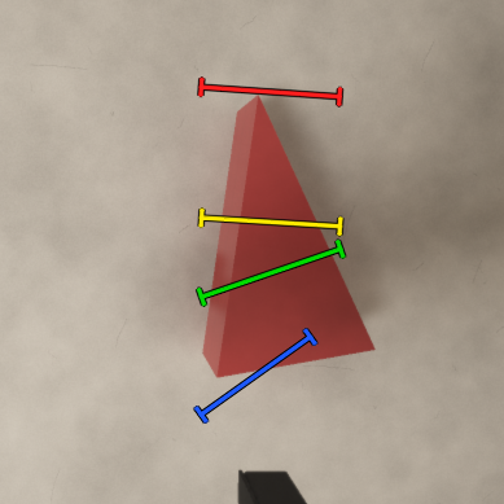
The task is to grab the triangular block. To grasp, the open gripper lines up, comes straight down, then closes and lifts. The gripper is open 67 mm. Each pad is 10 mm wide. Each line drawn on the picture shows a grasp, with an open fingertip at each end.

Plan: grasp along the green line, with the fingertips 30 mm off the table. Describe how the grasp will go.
It's held firmly, and lifts cleanly.
